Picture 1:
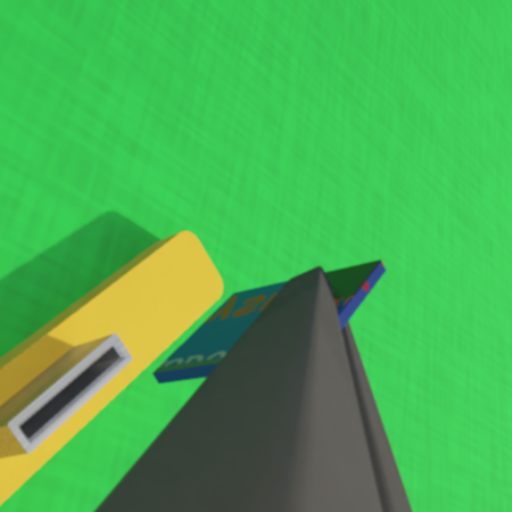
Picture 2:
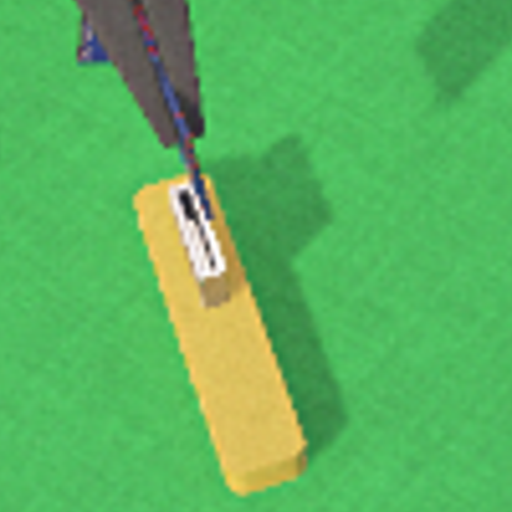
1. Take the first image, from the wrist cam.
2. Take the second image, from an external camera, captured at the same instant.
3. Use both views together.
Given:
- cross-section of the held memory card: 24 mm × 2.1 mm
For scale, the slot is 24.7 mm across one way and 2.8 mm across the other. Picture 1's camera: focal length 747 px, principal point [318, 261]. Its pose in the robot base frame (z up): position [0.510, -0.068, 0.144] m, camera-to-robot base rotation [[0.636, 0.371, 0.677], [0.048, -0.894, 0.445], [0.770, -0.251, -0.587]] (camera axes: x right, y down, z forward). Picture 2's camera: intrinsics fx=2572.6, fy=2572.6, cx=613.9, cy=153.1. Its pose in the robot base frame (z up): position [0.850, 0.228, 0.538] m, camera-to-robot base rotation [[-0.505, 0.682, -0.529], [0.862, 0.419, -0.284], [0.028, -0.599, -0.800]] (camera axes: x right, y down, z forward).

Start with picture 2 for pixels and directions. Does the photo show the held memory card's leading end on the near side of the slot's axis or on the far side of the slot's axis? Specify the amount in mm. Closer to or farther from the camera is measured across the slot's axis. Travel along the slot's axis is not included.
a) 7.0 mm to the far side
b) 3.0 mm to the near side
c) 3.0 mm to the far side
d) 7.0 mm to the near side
d
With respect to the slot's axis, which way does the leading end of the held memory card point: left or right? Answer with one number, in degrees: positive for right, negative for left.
4
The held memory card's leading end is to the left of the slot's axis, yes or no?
No
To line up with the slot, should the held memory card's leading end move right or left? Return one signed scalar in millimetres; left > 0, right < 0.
1.6
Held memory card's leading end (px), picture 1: [197, 335]
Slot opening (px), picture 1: [75, 388]
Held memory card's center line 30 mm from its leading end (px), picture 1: [341, 308]
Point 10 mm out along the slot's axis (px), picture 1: [108, 380]
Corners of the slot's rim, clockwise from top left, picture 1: [21, 426], [114, 345], [122, 356], [30, 438]
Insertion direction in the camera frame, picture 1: [-0.77, 0.25, 0.59]
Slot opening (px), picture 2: [196, 229]
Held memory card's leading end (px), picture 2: [195, 183]
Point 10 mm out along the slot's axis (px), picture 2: [192, 205]
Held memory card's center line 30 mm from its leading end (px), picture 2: [173, 104]
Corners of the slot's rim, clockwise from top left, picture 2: [177, 192], [188, 189], [216, 266], [204, 270]
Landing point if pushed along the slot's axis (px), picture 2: [207, 251]
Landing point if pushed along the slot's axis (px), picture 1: [99, 363]
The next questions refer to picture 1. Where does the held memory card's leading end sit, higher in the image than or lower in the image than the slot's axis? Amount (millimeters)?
Higher, 3.4 mm
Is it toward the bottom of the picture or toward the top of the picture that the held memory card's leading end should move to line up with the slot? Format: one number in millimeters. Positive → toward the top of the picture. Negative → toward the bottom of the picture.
-3.4
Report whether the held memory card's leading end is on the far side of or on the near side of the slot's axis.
Far side
